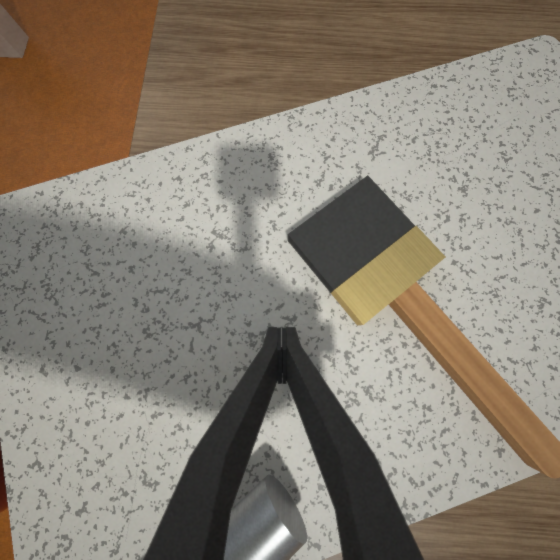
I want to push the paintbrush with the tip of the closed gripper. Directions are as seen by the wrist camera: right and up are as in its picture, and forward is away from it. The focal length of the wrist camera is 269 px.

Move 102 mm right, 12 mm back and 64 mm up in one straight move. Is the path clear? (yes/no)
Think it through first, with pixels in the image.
Path of the gripper's tip: (281, 343) to (466, 232)
Height above the table: 7 mm to 30 mm
After 40 mm, a finger hits the paintbrush at (353, 313).
Answer: no
